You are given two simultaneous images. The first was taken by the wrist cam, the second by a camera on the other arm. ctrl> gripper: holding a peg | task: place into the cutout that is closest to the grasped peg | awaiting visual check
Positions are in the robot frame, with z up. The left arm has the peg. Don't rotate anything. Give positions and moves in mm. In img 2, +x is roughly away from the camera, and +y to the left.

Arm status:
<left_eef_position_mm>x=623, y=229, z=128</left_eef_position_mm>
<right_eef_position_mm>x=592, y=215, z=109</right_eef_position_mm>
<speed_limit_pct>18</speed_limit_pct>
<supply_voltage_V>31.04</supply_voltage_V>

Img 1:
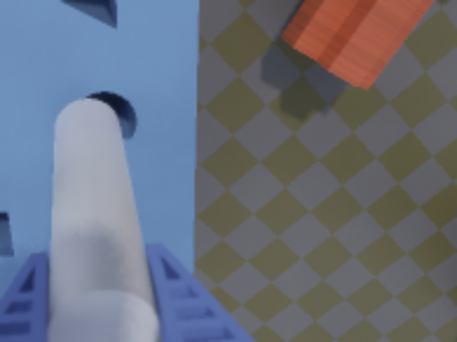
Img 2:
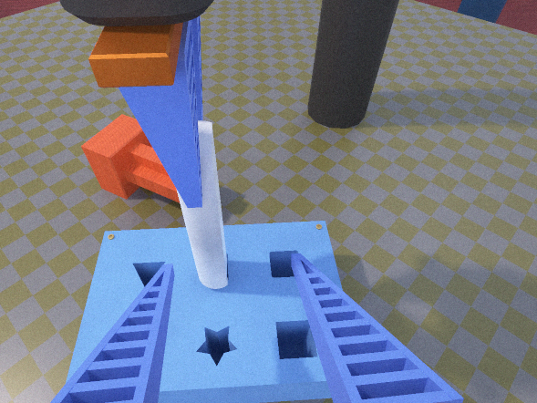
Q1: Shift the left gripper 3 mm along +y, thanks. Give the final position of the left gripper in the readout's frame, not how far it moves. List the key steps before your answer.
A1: Now at x=623, y=229, z=128
Move by x=0, y=3, z=0
x: 623 + 0 = 623
y: 229 + 3 = 232
z: 128 + 0 = 128
Answer: x=623, y=232, z=128
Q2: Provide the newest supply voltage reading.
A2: 31.04 V
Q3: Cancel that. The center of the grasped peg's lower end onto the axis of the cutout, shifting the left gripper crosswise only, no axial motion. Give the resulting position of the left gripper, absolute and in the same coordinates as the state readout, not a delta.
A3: x=629, y=229, z=128
